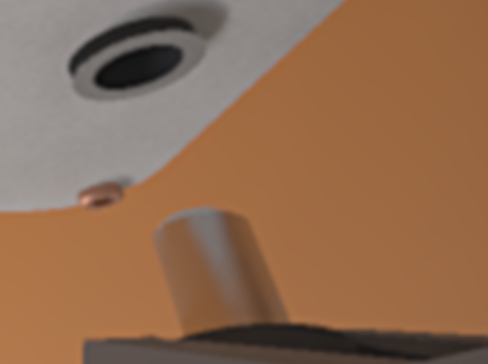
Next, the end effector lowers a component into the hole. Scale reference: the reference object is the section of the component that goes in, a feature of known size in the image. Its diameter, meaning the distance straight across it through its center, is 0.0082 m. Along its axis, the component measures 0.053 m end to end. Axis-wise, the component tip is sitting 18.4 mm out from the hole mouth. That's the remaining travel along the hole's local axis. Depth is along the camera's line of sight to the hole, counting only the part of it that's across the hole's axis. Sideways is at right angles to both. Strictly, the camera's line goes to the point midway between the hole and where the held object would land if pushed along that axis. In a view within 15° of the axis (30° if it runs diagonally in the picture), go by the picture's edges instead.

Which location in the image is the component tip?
(195, 221)
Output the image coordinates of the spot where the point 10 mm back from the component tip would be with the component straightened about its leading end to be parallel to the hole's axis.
(239, 316)
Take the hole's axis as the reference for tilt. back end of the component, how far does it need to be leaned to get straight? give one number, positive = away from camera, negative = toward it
+7°
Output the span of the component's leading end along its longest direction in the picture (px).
69 px
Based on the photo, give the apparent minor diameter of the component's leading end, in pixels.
26 px
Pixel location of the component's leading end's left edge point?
(162, 228)
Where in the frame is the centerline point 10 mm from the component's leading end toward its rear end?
(230, 314)
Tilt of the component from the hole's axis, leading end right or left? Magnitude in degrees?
right, 3 degrees
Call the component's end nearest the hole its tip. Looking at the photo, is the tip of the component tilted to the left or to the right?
To the right.
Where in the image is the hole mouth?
(137, 68)
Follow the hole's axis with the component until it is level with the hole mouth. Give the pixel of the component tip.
(127, 74)
